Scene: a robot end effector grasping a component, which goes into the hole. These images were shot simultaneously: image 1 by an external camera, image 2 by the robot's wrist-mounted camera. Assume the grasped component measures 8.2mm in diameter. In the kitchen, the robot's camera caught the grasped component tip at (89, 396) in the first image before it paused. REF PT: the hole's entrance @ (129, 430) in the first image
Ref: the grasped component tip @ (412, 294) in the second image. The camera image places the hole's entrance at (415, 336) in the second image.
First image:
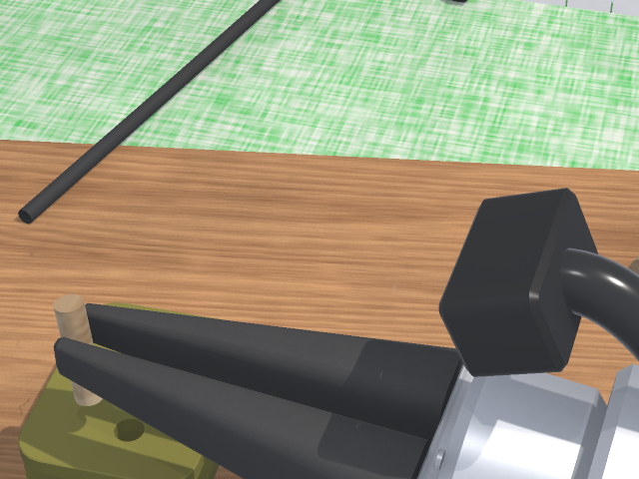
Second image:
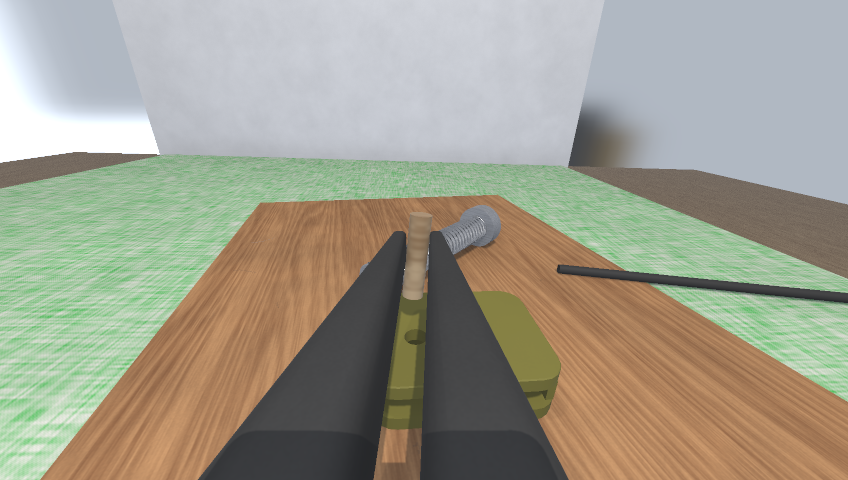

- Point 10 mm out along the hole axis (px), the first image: (125, 406)
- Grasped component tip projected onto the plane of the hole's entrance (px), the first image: (94, 425)

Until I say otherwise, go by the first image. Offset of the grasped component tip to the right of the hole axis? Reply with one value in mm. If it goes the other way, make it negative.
-9.5

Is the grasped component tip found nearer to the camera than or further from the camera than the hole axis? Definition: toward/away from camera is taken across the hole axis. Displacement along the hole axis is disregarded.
Further

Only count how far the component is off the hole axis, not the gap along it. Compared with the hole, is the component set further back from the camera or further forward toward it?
Further back
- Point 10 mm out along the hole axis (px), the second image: (416, 315)
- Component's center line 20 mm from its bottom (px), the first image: (77, 341)
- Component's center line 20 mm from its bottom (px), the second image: (417, 247)
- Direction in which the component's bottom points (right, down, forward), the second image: [-0.11, 0.94, 0.31]
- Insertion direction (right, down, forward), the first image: [0.01, 0.77, 0.64]

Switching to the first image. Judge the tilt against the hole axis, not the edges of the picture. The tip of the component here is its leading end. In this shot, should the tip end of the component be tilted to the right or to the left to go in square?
It should be tilted to the left.

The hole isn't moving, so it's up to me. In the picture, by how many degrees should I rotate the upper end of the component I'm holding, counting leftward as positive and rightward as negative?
-2°
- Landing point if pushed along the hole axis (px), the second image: (412, 319)
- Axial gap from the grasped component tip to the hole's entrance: 12.2 mm

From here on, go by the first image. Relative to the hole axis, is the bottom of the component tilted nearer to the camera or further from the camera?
Nearer

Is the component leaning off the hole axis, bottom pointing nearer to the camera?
Yes
